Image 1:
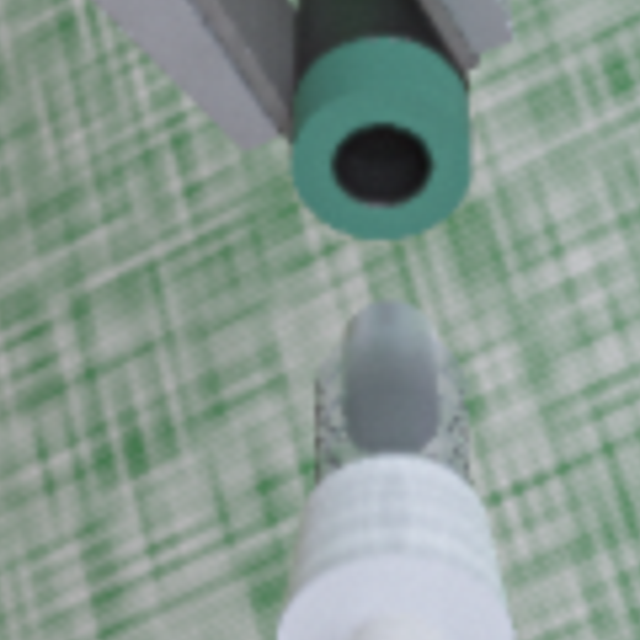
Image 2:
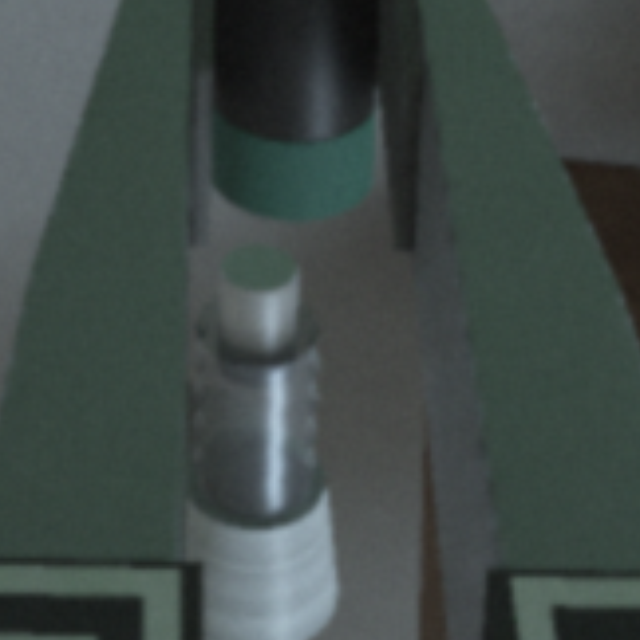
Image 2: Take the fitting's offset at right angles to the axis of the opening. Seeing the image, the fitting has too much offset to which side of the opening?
The left
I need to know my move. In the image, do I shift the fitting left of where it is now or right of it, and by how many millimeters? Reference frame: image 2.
Right of it, 2.1 mm
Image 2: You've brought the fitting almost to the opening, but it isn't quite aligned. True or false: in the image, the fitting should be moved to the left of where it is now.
False
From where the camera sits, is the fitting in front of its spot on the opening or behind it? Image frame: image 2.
behind
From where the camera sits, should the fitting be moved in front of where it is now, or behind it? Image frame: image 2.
in front
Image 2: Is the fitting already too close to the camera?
No
